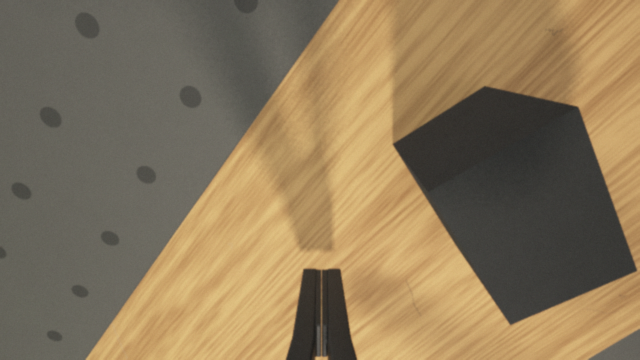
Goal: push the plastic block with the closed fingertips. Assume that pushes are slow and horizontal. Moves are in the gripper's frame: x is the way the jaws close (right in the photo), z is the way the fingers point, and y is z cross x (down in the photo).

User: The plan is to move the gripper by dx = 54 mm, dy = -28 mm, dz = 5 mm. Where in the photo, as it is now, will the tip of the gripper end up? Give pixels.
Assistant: [469, 225]

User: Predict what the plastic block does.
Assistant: It slides, and turns counterclockwise by about 20° (seen from above).

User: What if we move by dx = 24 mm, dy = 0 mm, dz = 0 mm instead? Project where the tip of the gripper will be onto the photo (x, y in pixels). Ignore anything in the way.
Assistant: [380, 285]

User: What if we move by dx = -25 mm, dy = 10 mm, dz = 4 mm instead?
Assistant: [263, 292]

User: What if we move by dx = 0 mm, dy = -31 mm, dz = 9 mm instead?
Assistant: [322, 209]

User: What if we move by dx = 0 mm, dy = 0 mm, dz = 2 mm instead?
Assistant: [321, 281]

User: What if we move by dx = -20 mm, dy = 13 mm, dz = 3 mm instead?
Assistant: [276, 298]
